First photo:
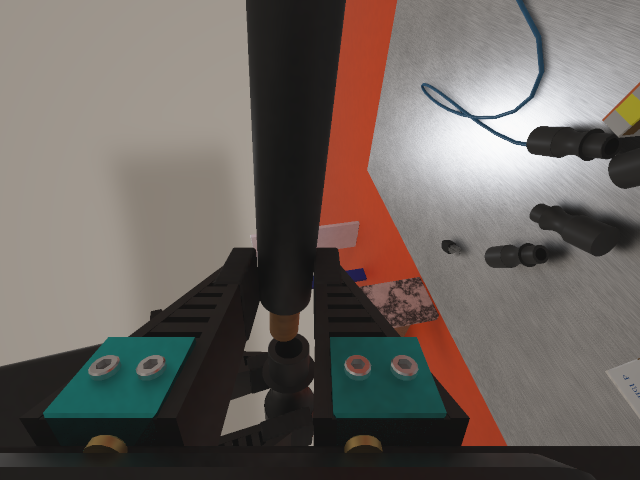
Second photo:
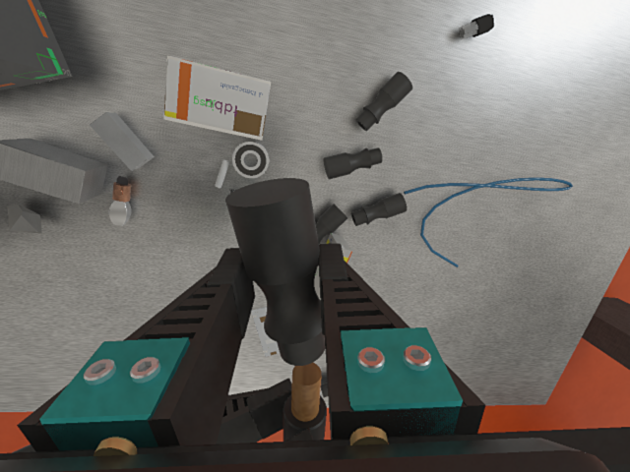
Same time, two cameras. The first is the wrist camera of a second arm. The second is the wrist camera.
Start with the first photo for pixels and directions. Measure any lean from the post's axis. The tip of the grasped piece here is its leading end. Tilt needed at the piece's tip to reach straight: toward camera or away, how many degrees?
Toward, 11°
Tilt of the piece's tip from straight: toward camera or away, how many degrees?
Away, 11°
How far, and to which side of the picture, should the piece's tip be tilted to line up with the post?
3° to the right
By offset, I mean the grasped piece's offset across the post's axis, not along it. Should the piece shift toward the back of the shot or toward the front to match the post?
Toward the back
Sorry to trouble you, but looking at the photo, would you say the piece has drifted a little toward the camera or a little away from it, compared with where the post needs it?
toward
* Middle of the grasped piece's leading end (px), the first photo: x=288, y=347
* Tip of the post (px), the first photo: x=284, y=328
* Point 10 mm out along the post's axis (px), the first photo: x=283, y=342
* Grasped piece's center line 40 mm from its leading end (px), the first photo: x=289, y=405
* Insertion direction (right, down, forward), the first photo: [0.10, -0.76, -0.64]
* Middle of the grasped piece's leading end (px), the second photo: x=302, y=347
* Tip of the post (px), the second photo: x=306, y=372
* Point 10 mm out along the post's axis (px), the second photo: x=307, y=353
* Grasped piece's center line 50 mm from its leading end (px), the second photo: x=275, y=227
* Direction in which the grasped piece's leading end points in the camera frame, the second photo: [0.15, 0.89, 0.44]
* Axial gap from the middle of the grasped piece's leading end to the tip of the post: 11.3 mm
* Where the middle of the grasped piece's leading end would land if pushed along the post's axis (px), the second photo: x=301, y=368
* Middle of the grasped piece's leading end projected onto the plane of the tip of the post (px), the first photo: x=289, y=331
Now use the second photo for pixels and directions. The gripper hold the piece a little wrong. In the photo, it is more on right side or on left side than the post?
Left side
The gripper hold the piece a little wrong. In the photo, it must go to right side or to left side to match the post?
Right side
